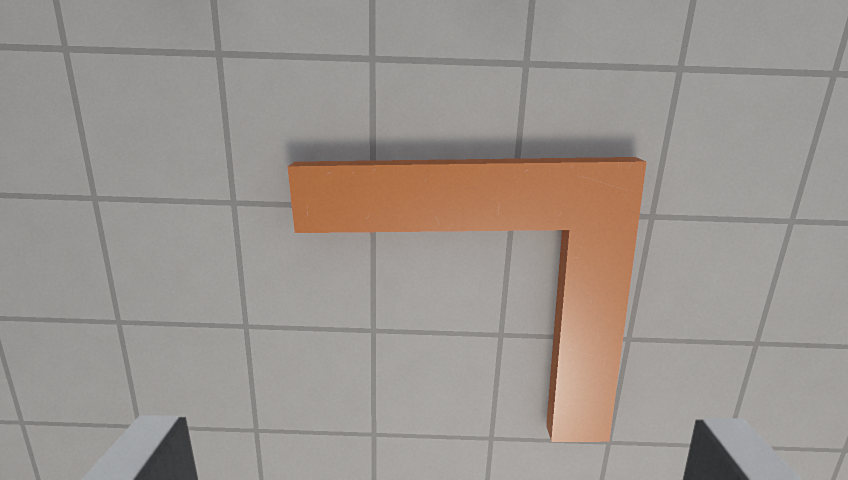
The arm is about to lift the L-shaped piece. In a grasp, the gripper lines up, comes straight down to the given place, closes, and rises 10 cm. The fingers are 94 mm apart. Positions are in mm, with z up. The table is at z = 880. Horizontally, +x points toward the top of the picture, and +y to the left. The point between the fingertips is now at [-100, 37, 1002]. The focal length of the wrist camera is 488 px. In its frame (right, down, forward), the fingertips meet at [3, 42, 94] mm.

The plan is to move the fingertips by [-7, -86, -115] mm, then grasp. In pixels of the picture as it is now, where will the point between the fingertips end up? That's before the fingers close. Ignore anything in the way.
[641, 266]

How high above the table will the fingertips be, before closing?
7 mm

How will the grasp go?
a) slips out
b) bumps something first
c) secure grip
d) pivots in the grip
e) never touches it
c
